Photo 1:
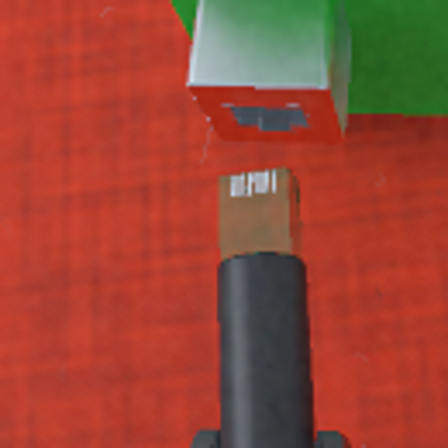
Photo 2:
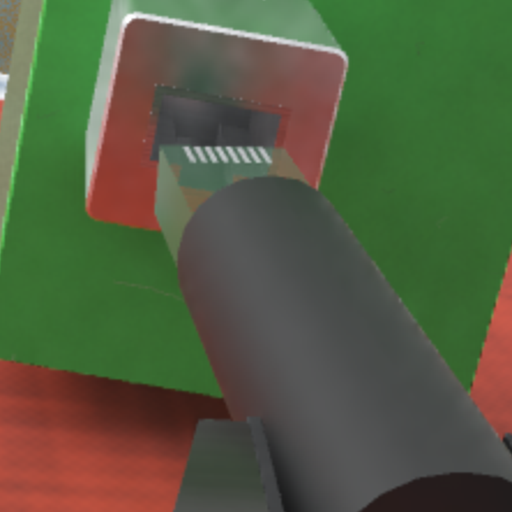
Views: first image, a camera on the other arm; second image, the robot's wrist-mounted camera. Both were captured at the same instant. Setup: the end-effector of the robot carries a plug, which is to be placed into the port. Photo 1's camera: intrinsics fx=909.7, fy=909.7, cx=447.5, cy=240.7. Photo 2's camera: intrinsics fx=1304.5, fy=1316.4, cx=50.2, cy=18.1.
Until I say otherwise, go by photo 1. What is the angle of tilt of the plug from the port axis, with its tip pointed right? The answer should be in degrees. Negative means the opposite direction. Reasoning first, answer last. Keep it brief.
Tip at (258, 177)
30 mm back along its center line: (265, 356)
If it were straight, that would be at (239, 356)
The difference has a component of 25.5 px right
At about 6.54 px/mm, that's 25.5 / 6.54 = 3.9 mm
Its rear end leans asin(3.9 / 30) = 7° that way, so its tip points left
Answer: -7
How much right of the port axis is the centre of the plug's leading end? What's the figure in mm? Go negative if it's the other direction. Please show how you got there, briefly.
Tip at (258, 177), port at (270, 116)
Gap along the axis ≈ 11.2 mm
Pushed straight in, it lands at (265, 116)
Its miss has a component of 4.5 px left
Scale that way ≈ 6.03 px/mm
Offset = 4.5 / 6.03 = 0.7 mm
Answer: -0.7
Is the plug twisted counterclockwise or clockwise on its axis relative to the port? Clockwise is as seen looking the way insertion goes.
counterclockwise
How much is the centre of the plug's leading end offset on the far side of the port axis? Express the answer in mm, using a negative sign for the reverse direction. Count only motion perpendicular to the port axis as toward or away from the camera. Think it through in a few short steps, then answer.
Photo 1: tip at (258, 177), port at (270, 116)
Photo 2: tip at (218, 178), port at (215, 137)
Let g be the gap along the axis, d the offset away from photo 1's camera, and s the offset to the right in photo 1
s ≈ -0.7 mm
In photo 1 it looks 10.2 mm out along the axis: 0.91 g + 0.42 d = 10.2
In photo 2 it looks -0.7 mm across the axis (right is positive): -0.65 d + 0.76 s = -0.7
Solving: g = 11.1 mm, d = 0.3 mm
Answer: +0.3
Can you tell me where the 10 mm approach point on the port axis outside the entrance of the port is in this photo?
(264, 171)
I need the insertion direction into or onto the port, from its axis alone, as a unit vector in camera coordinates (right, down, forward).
[0.04, -0.95, 0.30]
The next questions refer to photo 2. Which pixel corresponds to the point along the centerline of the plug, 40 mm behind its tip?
(359, 437)
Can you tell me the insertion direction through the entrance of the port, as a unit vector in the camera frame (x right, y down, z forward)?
[0.03, -0.26, 0.96]
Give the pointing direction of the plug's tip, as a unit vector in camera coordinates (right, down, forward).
[-0.10, -0.29, 0.95]
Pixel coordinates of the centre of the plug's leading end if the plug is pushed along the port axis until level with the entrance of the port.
(207, 136)
